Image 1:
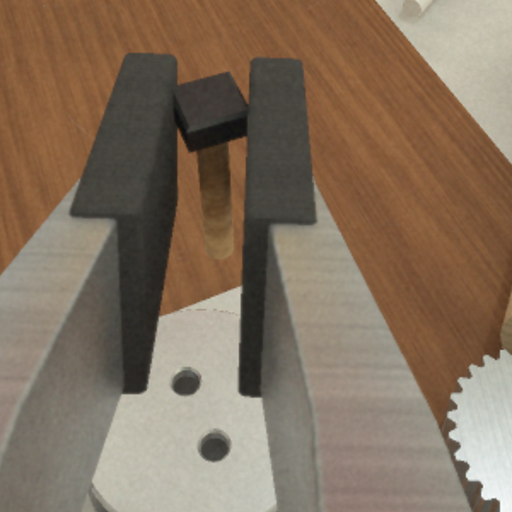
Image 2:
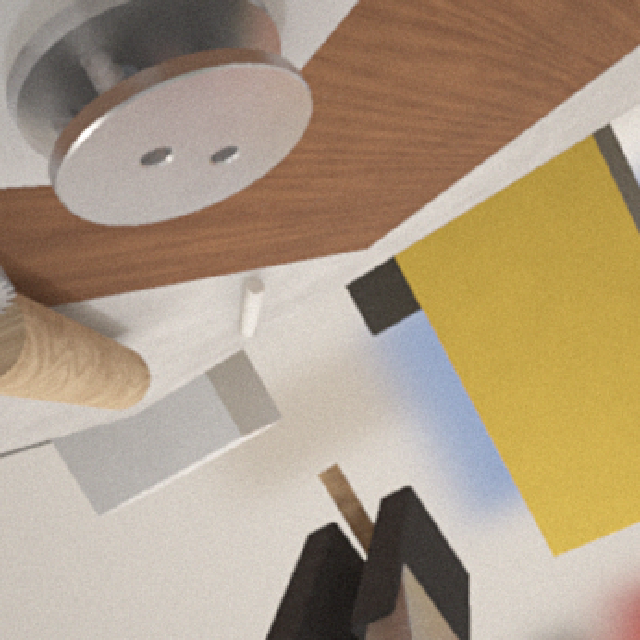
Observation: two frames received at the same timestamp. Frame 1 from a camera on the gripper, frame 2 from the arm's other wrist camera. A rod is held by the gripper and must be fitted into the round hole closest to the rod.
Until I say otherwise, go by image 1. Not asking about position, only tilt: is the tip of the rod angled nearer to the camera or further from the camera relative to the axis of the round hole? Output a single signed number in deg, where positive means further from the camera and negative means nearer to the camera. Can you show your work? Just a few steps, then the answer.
If it were straight, the rod would be seen about 38° from end-on
It's seen about 36° from end-on
Its back end leans 38 - 36 = 2° nearer to the camera, so its tip points further from the camera
Final answer: +2
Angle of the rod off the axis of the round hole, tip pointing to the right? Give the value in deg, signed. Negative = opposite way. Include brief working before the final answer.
Tip at [219, 247]
30 mm back along its center line: [209, 108]
If it were straight, that would be at [219, 104]
The difference has a component of 9.5 px to the left
At about 7.67 px/mm, that's 9.5 / 7.67 = 1.2 mm
Its back end leans asin(1.2 / 30) = 2° that way, so its tip points to the right
Final answer: +2
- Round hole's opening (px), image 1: [214, 445]
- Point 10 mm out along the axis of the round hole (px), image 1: [213, 420]
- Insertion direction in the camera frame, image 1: [-0.04, 0.76, 0.65]
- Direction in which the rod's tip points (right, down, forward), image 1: [0.00, 0.75, 0.67]
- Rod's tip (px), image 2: [327, 468]
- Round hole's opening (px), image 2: [157, 158]
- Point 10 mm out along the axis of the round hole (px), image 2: [186, 209]
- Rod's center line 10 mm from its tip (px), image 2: [354, 513]
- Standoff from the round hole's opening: 63.5 mm
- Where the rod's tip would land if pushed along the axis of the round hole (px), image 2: [152, 162]
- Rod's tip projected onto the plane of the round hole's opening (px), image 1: [220, 444]
